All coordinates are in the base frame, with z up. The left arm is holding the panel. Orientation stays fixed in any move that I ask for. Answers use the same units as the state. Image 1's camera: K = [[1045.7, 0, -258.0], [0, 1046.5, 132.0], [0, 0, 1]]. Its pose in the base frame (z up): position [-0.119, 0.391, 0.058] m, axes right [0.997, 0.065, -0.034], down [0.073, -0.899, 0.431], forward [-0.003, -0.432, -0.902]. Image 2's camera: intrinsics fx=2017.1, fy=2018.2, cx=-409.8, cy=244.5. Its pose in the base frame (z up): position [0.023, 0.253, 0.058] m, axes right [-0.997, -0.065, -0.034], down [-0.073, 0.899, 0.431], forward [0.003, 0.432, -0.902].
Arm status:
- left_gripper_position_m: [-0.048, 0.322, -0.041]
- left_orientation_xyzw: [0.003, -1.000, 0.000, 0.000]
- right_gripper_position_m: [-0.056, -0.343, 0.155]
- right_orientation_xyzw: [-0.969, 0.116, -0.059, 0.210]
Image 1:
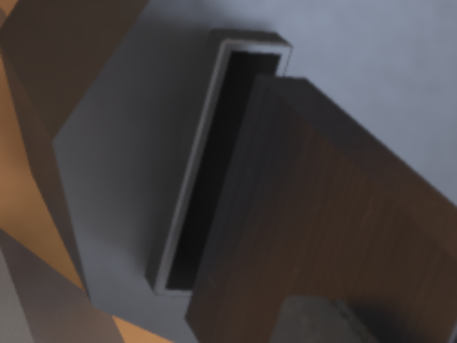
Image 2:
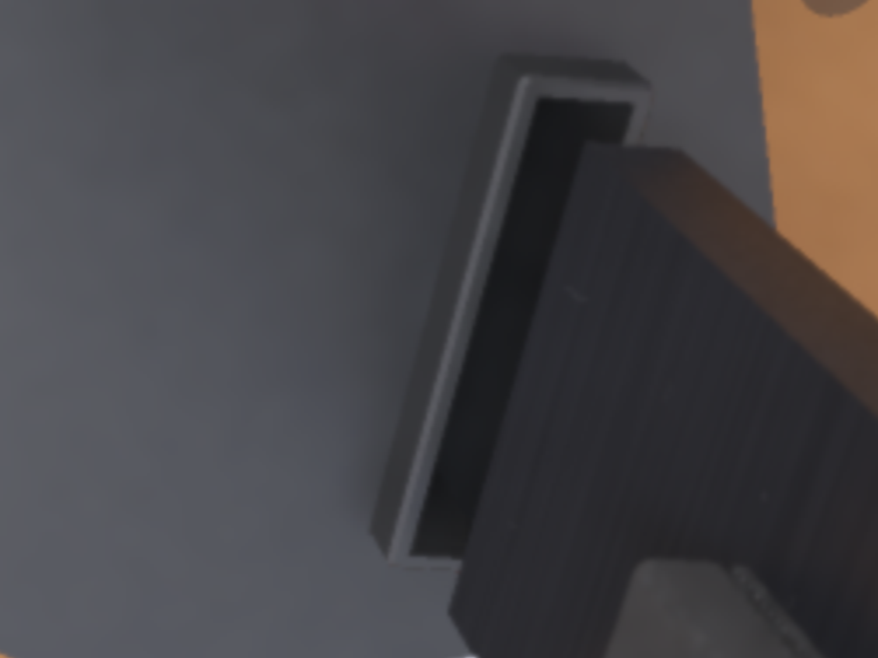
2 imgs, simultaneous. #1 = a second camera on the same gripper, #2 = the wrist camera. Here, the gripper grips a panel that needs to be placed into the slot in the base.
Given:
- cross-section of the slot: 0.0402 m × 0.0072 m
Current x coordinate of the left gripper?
-0.048 m

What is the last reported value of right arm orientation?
[-0.969, 0.116, -0.059, 0.210]

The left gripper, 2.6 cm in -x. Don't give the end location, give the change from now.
[-0.026, 0.000, 0.000]
